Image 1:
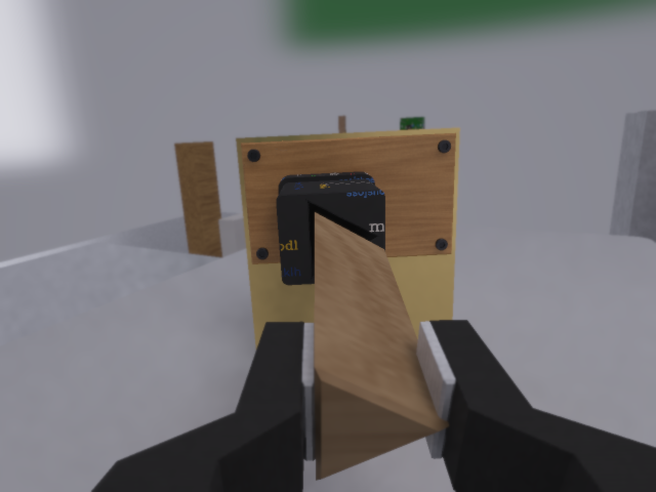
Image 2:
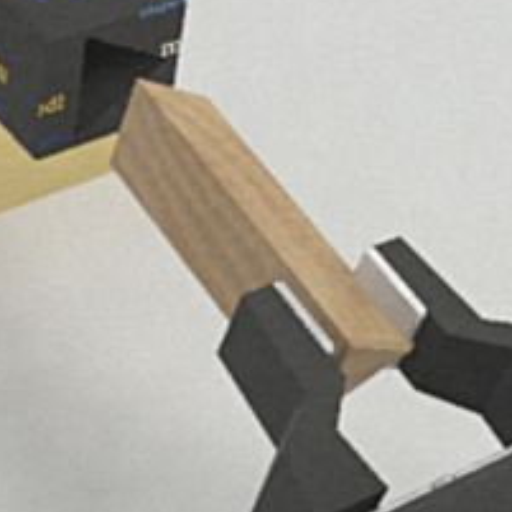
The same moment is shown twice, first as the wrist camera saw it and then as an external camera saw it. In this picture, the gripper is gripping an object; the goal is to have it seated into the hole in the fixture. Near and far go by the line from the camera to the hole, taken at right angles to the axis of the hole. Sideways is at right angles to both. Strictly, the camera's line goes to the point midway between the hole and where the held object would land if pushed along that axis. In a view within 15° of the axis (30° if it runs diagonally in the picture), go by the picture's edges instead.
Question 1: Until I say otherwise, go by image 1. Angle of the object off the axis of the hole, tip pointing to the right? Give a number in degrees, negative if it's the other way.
+0.6
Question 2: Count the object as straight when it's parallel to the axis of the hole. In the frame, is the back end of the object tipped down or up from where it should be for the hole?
down
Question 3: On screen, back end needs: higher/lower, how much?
Higher, 9.5°
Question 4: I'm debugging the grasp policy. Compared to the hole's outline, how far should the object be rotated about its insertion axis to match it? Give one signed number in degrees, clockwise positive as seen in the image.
-2.3°
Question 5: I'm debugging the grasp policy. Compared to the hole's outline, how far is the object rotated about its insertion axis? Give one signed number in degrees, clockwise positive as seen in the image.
2.3°
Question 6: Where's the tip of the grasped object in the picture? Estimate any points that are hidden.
(337, 248)
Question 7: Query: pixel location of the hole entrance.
(332, 239)
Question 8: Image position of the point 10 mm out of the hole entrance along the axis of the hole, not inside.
(334, 246)
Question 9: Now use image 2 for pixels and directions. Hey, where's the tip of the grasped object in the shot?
(148, 110)
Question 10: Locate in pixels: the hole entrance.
(110, 79)
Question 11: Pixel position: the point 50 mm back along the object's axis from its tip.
(295, 294)
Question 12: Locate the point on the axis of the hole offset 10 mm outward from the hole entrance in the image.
(138, 106)
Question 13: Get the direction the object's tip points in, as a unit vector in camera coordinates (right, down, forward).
[-0.47, -0.62, 0.63]
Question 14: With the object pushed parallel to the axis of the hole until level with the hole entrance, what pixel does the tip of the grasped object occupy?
(115, 78)
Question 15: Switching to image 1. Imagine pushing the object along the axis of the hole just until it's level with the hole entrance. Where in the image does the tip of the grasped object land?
(335, 239)
